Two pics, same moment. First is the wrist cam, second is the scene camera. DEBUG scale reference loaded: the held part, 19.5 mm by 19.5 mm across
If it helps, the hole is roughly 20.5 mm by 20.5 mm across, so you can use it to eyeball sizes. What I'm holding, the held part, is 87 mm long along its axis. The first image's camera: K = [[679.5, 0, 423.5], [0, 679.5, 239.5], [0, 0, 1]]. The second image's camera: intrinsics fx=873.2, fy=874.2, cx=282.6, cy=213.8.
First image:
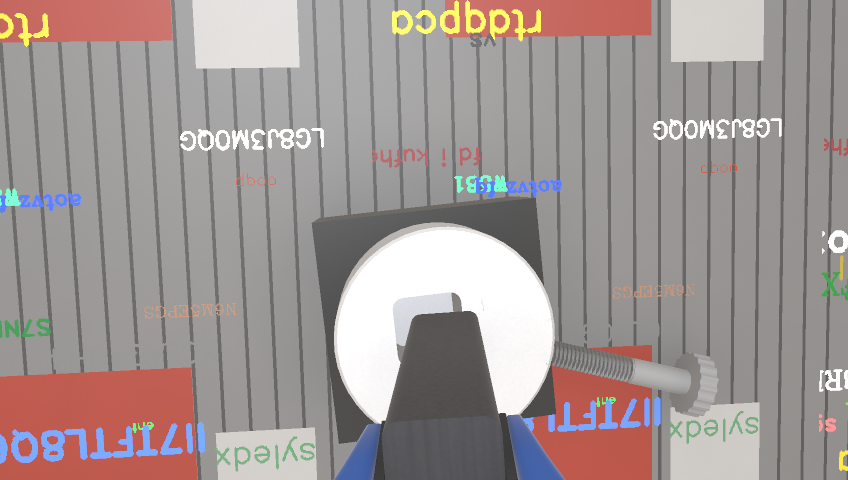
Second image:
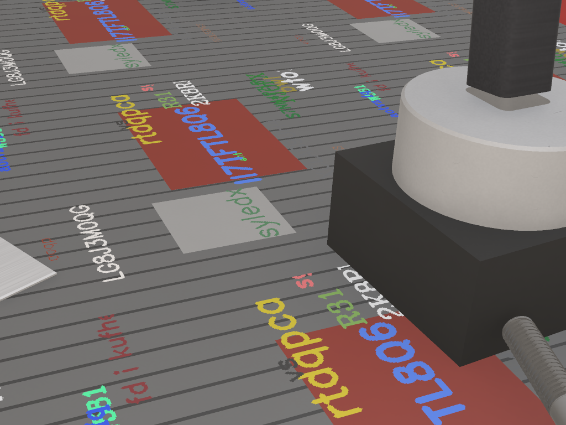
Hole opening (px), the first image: (429, 329)
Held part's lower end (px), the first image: (446, 345)
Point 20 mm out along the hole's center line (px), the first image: (436, 344)
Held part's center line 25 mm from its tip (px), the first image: (446, 369)
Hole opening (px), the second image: (507, 95)
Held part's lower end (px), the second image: (508, 86)
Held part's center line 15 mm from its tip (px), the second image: (513, 37)
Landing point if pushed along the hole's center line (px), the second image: (505, 102)
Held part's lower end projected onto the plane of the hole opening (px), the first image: (444, 341)
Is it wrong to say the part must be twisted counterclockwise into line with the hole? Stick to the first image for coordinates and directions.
No
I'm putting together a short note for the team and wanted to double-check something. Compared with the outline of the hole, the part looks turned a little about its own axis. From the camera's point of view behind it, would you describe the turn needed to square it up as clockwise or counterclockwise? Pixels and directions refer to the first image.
Counterclockwise
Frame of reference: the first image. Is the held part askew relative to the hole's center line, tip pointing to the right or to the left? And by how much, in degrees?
Right, 7°
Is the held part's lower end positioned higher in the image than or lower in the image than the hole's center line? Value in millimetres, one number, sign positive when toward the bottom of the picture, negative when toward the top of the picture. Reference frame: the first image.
4
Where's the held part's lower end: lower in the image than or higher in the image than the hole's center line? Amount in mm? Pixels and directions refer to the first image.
Lower, 4 mm
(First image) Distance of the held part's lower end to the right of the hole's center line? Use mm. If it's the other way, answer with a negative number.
4
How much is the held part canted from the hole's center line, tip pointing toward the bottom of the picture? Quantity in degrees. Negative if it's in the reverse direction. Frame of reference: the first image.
-1
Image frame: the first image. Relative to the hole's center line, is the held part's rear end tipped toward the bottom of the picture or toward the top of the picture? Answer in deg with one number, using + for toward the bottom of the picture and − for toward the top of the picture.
1
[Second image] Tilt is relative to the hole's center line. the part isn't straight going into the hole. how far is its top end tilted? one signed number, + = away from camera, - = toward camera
+5°
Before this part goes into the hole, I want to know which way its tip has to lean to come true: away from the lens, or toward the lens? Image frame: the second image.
Away from the lens
